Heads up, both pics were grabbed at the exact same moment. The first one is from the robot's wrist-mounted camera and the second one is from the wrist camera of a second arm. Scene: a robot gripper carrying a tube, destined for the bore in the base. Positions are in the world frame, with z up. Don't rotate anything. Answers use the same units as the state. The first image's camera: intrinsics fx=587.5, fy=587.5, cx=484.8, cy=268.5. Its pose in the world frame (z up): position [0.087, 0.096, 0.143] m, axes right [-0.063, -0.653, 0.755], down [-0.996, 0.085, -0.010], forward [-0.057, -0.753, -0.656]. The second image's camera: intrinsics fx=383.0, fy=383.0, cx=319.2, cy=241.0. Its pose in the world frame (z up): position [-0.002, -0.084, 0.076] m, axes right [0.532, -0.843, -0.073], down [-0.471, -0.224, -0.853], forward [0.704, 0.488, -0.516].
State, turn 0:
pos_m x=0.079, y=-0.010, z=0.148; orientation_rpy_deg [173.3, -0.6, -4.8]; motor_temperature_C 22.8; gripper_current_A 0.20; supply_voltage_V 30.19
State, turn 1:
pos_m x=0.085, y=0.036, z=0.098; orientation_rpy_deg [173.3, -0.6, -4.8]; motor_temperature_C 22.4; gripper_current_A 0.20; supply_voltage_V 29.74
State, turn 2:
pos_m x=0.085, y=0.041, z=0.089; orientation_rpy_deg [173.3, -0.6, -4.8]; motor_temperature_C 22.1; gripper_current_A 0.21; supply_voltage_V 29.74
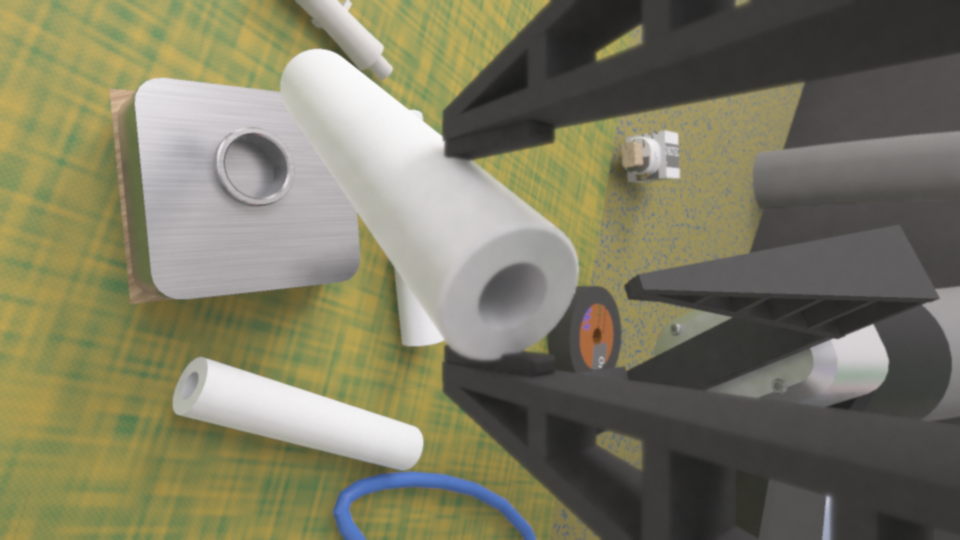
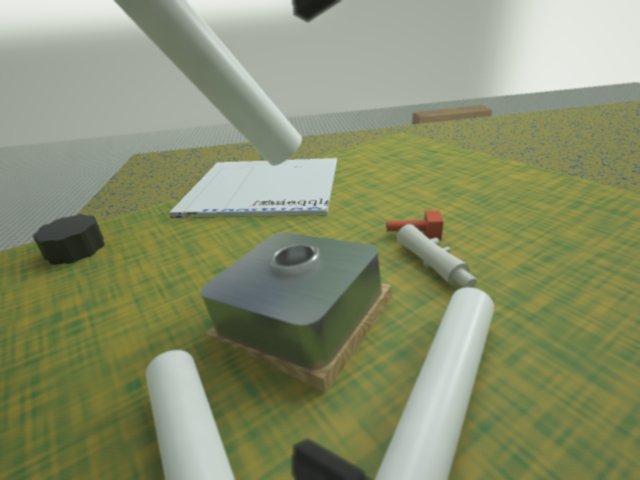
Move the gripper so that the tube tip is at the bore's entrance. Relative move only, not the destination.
x=-0.012, y=-0.007, z=-0.044

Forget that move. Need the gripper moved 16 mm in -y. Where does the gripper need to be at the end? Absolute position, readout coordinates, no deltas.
x=0.085, y=0.025, z=0.089

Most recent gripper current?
0.21 A
